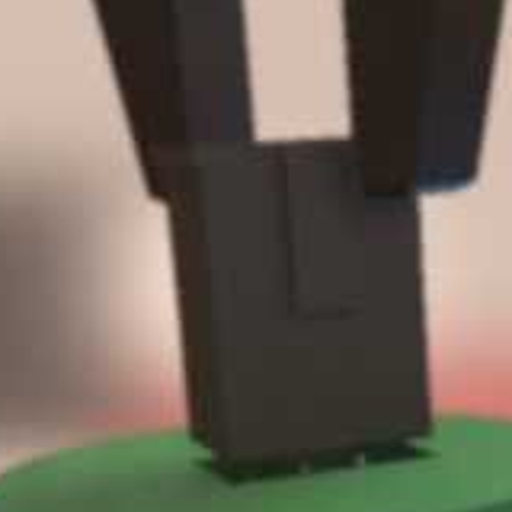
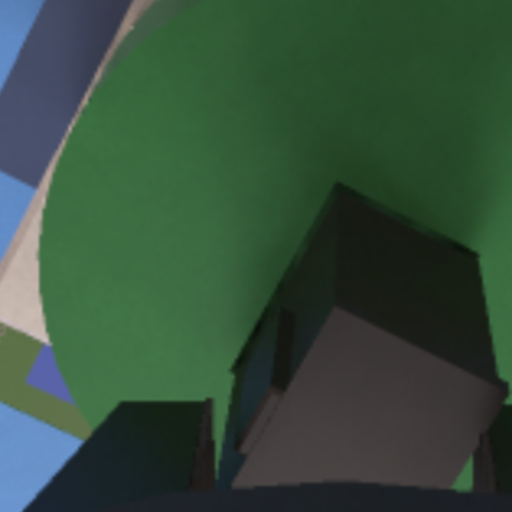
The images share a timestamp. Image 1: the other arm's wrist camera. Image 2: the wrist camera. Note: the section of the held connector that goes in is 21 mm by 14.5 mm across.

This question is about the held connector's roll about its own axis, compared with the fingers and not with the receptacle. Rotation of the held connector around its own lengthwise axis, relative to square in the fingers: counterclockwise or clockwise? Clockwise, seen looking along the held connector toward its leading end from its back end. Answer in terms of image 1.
clockwise
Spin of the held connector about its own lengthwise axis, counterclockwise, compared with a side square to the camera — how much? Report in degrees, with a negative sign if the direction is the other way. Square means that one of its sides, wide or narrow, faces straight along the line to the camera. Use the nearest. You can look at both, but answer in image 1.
18
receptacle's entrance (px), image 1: (313, 458)
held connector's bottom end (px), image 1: (309, 440)
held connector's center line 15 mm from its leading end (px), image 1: (297, 288)
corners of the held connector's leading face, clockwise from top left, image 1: (189, 442), (379, 417), (433, 438), (228, 466)
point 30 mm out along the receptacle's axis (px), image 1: (288, 147)
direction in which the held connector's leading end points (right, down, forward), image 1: [0.06, 0.95, 0.31]
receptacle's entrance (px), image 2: (353, 313)
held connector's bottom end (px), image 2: (355, 319)
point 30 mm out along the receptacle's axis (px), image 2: (352, 467)
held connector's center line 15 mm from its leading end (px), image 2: (353, 389)
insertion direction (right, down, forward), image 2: [-0.01, -0.31, 0.95]
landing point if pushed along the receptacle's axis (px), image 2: (355, 311)
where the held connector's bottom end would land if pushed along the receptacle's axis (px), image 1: (310, 458)
